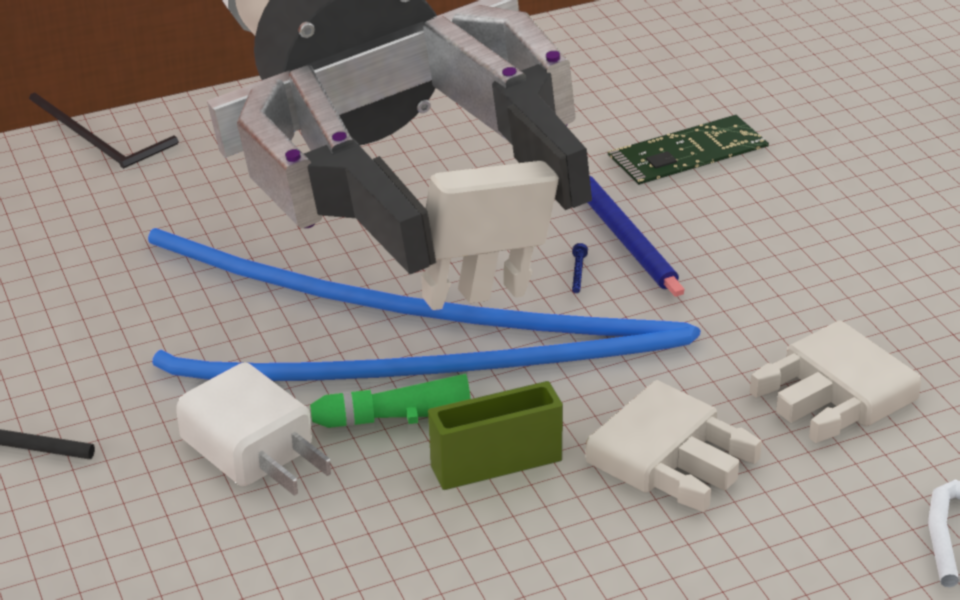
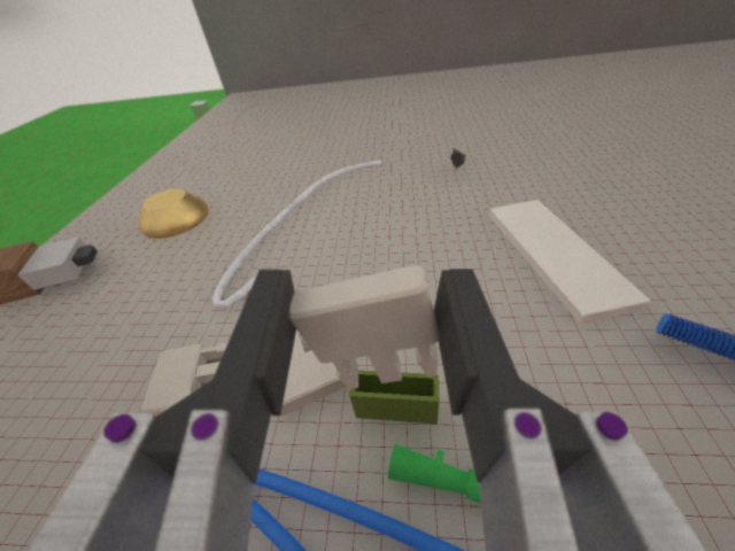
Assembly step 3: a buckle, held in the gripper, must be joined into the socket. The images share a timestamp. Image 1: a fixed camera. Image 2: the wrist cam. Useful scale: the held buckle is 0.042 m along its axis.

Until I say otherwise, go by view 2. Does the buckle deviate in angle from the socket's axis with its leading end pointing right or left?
right
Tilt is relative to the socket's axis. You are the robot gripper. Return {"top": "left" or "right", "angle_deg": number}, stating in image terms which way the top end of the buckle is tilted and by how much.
{"top": "left", "angle_deg": 10}
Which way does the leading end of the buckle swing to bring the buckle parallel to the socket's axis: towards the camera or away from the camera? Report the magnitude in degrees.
away, 1°
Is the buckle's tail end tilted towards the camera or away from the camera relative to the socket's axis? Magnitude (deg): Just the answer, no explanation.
away, 1°
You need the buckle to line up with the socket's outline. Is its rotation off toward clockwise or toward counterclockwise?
It's off toward counterclockwise.
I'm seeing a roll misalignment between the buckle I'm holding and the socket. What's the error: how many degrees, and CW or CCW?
7° CCW
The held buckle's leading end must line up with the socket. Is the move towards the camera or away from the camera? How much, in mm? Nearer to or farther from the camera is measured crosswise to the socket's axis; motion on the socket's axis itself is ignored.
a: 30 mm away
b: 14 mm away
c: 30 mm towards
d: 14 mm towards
b
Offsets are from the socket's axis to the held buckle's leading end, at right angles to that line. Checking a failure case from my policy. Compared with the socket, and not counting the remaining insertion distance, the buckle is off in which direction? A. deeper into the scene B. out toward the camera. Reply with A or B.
B
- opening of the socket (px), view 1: [495, 407]
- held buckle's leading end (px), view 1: [473, 295]
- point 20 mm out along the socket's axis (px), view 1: [494, 355]
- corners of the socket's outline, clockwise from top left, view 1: [435, 411], [545, 385], [555, 402], [445, 429]
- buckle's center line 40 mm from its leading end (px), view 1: [494, 180]
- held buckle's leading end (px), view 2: [391, 372]
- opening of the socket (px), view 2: [394, 384]
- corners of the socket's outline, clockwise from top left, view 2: [356, 374], [434, 378], [434, 396], [353, 391]
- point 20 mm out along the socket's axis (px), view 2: [391, 359]
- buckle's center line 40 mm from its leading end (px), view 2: [355, 294]
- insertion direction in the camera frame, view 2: [0.11, 0.73, 0.68]
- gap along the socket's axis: 33 mm
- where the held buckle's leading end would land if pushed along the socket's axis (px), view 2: [396, 415]
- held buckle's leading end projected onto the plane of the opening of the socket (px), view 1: [475, 382]
